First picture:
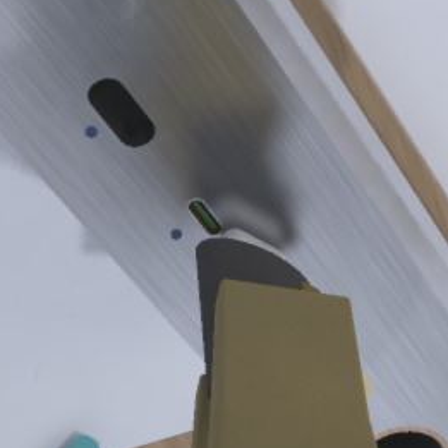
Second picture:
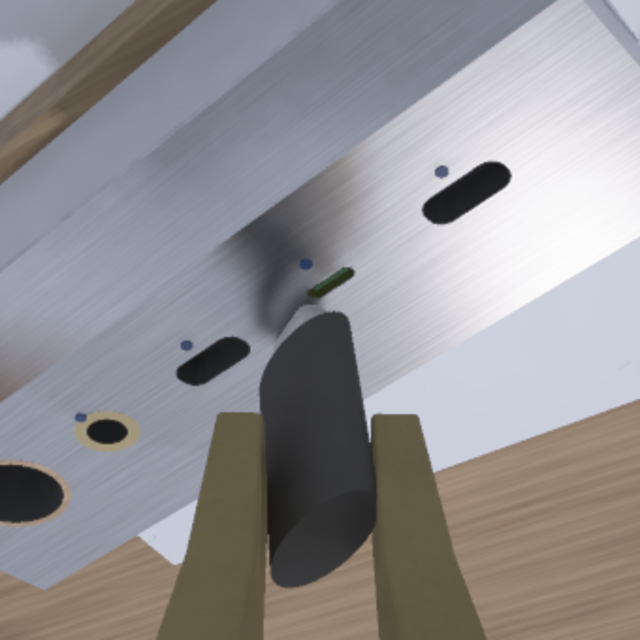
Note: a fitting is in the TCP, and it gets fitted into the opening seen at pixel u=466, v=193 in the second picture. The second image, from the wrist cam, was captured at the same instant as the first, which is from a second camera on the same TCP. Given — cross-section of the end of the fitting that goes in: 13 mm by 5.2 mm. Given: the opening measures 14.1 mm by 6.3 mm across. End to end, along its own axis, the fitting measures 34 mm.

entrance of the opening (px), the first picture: (121,113)
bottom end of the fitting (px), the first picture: (251,250)
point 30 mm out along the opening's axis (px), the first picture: (117,237)
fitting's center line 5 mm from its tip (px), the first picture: (255,270)
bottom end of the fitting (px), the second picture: (300,331)
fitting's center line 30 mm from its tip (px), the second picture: (320,513)
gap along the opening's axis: 1 mm
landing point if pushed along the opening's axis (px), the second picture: (299,324)
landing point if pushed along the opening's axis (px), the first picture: (250,244)
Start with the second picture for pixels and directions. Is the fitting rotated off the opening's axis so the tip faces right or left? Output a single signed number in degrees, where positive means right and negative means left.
0
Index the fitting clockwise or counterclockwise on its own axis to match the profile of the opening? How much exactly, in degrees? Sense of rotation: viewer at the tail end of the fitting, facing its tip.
clockwise, 23 degrees
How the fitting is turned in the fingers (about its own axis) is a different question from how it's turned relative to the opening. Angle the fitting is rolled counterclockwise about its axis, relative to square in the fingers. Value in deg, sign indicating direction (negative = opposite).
-27
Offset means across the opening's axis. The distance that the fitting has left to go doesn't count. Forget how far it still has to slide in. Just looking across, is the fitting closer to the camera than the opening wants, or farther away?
farther away
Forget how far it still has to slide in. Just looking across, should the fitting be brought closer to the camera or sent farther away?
closer
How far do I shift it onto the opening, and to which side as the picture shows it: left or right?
28 mm to the right
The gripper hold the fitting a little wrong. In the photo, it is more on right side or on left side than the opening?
Left side
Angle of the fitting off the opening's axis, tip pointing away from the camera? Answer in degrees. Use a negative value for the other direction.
0
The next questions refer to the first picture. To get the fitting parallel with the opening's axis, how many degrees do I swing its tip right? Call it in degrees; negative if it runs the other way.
0
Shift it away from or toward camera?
Toward
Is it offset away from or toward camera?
Away
